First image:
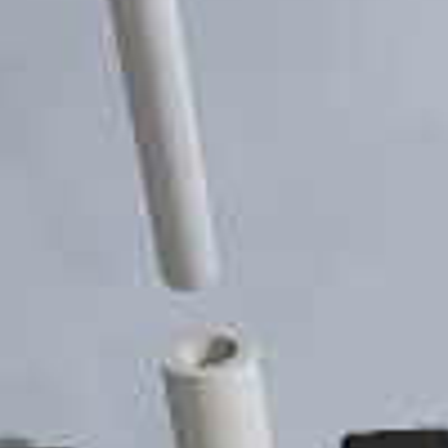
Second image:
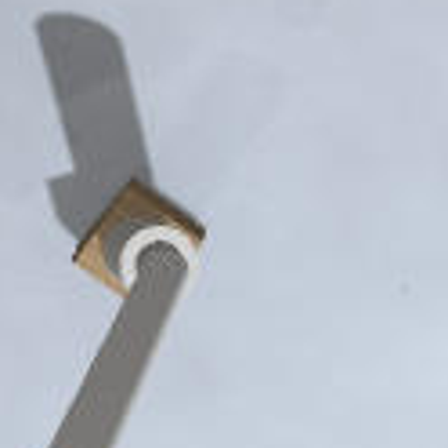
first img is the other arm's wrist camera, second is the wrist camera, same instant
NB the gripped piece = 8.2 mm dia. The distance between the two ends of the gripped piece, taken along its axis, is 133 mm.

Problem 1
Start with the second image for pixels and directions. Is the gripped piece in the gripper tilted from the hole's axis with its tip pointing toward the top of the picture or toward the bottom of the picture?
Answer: up

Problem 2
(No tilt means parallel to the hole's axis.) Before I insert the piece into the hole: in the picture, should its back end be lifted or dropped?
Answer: Lifted

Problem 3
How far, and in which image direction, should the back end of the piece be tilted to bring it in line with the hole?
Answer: 16.2° to the right

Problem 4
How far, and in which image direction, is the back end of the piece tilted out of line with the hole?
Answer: 16.2° to the left
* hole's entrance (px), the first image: [207, 351]
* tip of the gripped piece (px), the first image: [189, 270]
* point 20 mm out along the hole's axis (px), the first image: [187, 229]
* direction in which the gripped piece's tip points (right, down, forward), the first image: [0.13, 0.53, 0.83]
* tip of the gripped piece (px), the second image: [165, 271]
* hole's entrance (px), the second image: [159, 265]
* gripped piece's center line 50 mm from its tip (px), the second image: [108, 394]
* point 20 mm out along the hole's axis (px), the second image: [175, 276]
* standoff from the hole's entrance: 13.9 mm
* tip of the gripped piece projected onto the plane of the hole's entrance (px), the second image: [155, 264]
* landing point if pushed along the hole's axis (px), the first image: [203, 353]

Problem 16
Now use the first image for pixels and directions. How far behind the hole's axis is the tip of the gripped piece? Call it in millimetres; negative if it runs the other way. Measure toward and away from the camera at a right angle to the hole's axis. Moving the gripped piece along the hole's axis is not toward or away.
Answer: -0.4
